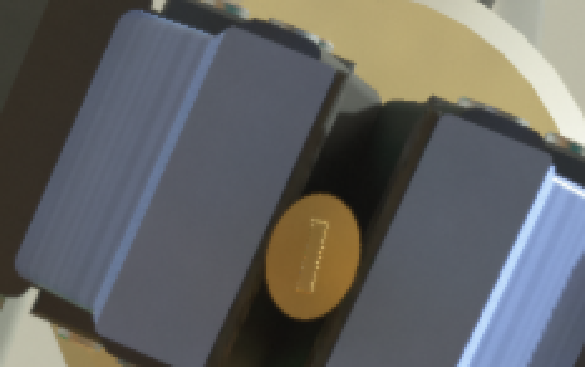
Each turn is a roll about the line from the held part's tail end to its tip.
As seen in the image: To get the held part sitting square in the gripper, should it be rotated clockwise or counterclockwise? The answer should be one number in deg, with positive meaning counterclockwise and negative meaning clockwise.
-11
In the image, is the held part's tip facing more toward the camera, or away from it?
toward
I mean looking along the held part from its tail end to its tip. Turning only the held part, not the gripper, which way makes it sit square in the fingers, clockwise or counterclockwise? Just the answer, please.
counterclockwise
